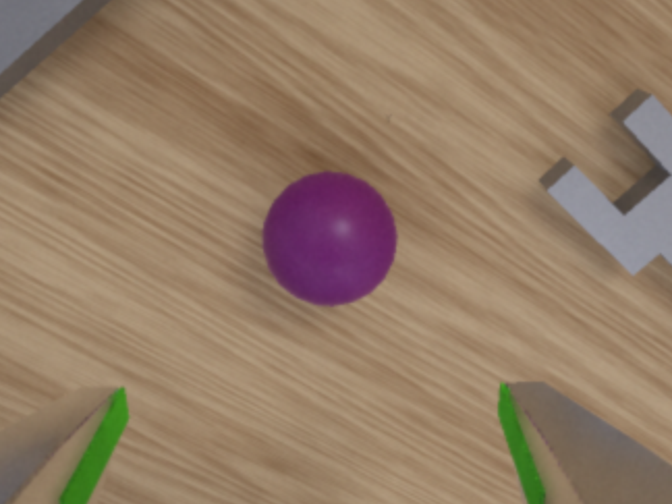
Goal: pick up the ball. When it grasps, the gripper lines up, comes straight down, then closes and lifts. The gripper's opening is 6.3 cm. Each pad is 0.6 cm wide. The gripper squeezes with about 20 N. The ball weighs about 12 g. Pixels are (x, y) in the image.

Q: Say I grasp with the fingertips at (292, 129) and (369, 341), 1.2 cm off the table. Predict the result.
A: It's held firmly, and lifts cleanly.
